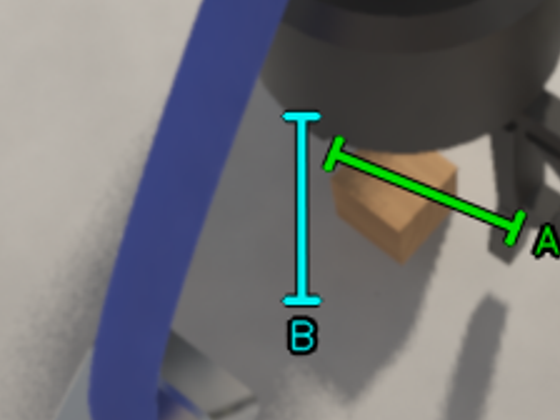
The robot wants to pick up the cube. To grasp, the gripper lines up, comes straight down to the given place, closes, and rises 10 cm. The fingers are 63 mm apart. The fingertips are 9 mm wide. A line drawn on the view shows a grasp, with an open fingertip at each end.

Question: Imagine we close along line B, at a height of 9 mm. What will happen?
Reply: The fingers miss it, and close on air.
